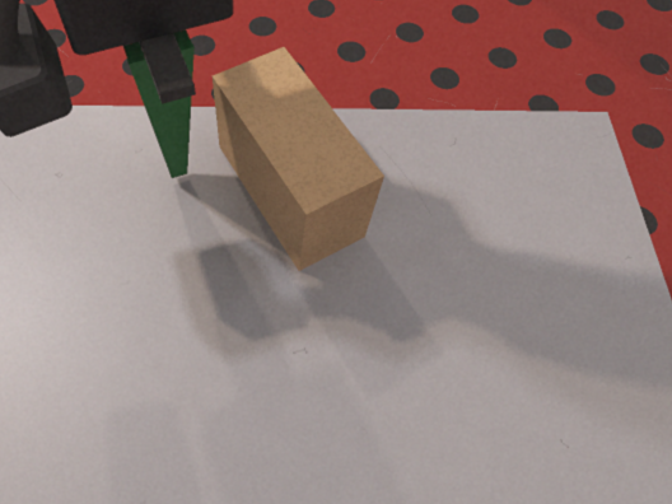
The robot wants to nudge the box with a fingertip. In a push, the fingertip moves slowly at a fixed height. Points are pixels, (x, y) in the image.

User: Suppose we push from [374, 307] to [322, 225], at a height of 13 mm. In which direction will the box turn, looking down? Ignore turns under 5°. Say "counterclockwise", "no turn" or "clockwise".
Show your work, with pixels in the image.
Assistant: In the image, it goes mostly up.
The center of mass is at [291, 159]. Projected to the push's height, it's at [290, 176].
The push's line passes through the center of mass.
Pushing up, through the center of mass, slides it with almost no turn.
Answer: no turn
